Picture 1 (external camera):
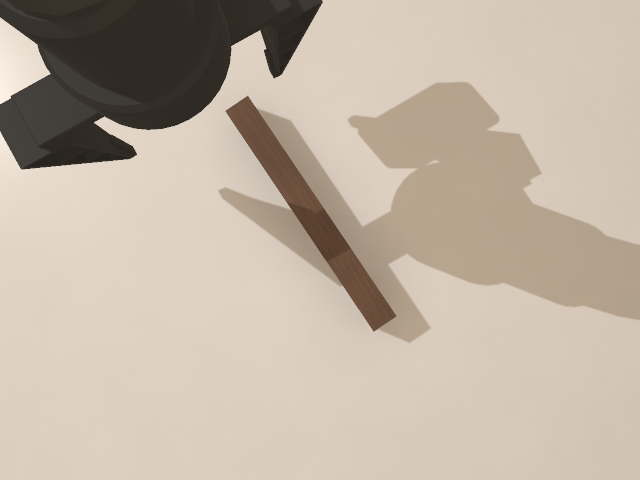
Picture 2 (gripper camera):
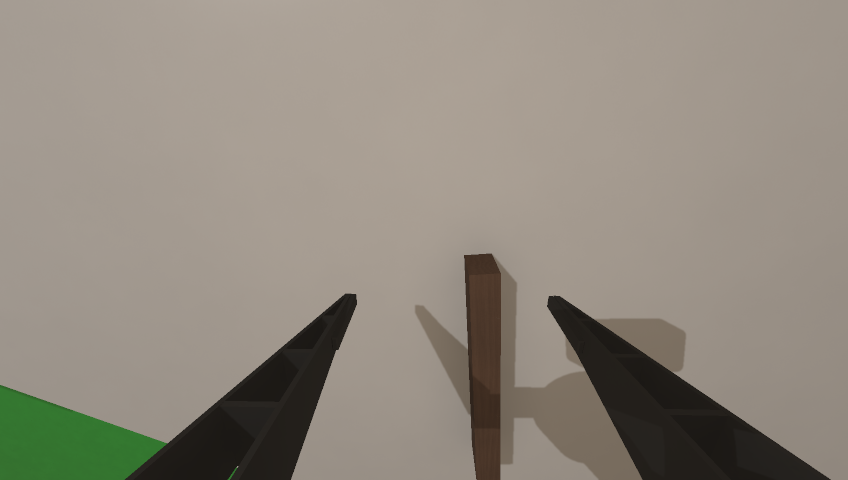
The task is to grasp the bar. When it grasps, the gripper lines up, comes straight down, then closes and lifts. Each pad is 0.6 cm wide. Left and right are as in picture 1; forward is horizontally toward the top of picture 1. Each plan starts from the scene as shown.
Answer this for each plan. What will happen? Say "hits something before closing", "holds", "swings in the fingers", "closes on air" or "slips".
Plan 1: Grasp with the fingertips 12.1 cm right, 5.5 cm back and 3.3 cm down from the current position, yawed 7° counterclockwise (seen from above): hits something before closing
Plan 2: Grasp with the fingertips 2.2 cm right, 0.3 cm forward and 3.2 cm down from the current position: holds
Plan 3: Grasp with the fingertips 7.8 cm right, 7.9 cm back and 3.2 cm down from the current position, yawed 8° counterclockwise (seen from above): holds
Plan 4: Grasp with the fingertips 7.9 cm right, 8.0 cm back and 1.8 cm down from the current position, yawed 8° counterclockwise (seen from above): closes on air
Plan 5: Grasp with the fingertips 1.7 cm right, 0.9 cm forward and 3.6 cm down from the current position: holds
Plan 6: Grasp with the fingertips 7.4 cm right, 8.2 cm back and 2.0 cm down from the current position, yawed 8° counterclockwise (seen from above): closes on air
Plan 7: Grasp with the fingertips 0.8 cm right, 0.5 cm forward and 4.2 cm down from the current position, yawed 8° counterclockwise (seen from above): holds
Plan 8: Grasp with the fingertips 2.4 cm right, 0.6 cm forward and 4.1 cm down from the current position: holds
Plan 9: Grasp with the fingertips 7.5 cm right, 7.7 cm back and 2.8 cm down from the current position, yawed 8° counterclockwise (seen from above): holds
